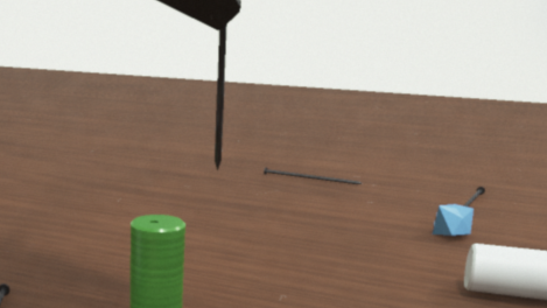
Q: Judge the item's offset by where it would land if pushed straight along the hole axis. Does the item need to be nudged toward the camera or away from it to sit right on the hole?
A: Toward it

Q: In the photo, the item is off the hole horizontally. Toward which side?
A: The right side

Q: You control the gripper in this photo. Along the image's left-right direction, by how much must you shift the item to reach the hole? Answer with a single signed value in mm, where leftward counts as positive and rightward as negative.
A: +21.9 mm

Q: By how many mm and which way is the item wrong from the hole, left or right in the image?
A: 21.9 mm right

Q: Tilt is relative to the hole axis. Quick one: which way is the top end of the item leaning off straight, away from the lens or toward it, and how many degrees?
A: Toward the lens, 14°
